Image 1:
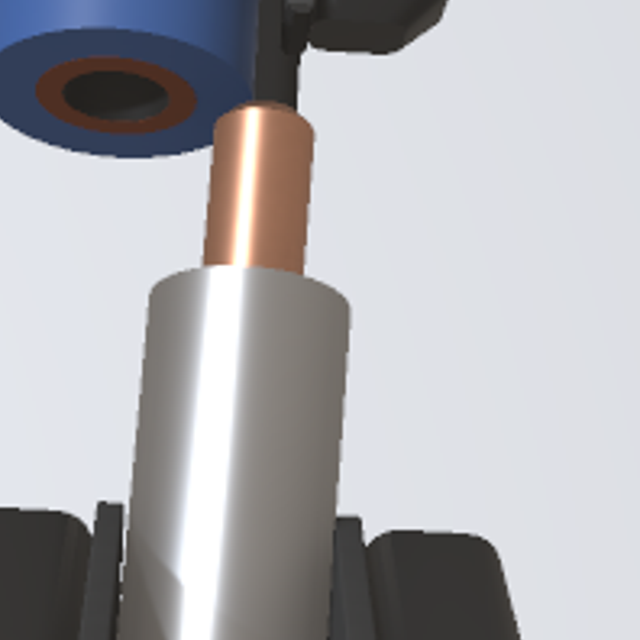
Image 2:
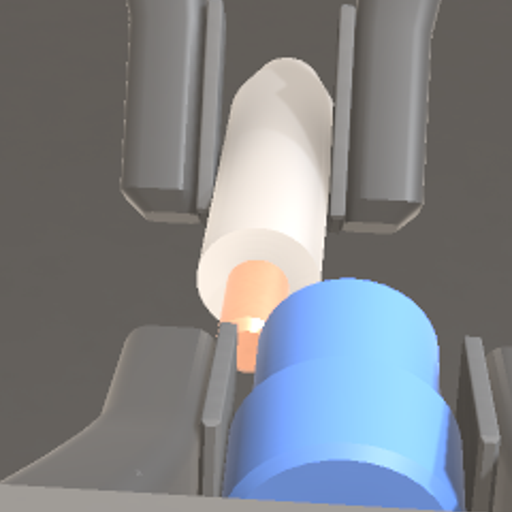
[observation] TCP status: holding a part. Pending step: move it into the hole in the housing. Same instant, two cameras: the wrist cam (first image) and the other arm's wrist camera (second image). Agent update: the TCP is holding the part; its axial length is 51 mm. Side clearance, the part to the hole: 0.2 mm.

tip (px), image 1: (265, 116)
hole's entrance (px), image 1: (116, 96)
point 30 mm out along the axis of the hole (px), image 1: (74, 623)
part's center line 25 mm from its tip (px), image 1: (228, 555)
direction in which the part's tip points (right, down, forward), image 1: [0.09, -0.96, 0.25]
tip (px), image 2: (248, 350)
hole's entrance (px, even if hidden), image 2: (347, 355)
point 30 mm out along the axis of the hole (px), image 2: (353, 174)
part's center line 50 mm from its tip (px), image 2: (287, 91)
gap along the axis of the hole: 0.04 cm
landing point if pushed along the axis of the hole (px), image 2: (247, 353)
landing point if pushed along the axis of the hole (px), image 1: (266, 109)
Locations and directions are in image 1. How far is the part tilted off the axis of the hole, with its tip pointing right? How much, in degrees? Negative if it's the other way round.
1
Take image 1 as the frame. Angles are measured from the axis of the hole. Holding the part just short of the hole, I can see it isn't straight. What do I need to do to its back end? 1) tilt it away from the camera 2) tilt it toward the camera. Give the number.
2
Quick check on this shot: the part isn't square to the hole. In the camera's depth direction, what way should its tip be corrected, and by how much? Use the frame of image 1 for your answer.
Away from the camera, 2°
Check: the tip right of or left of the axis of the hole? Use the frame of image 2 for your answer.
left
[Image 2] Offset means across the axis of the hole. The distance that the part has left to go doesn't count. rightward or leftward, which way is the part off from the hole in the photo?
leftward
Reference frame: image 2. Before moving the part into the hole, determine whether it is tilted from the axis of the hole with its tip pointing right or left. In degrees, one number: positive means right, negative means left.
-1
